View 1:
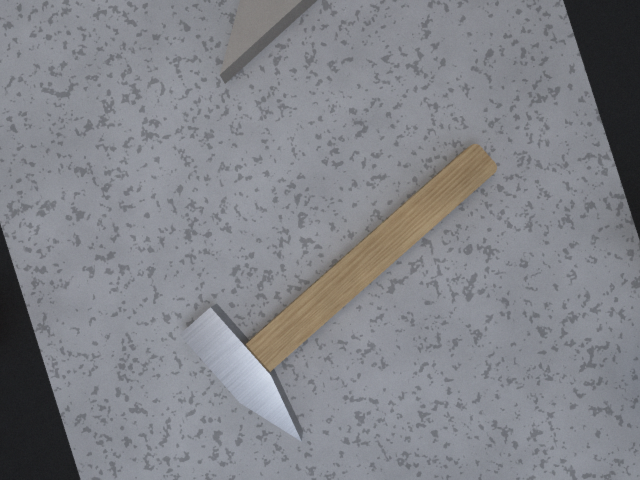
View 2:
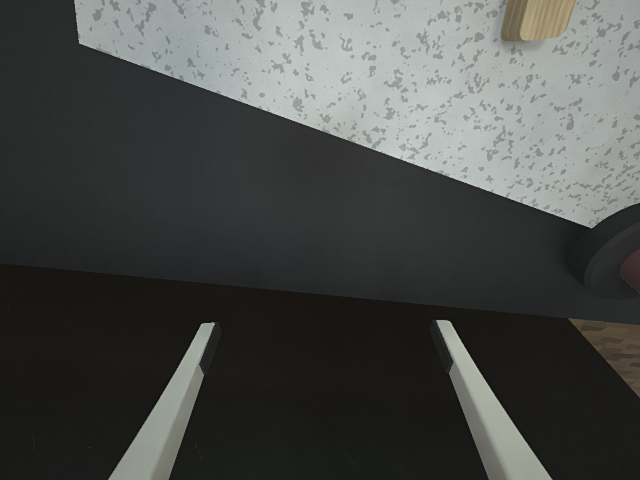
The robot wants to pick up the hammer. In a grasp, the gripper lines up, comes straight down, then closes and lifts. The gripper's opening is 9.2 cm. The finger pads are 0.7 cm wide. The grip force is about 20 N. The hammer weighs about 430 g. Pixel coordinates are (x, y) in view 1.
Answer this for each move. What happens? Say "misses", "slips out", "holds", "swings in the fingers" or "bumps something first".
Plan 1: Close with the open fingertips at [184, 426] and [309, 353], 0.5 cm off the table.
holds
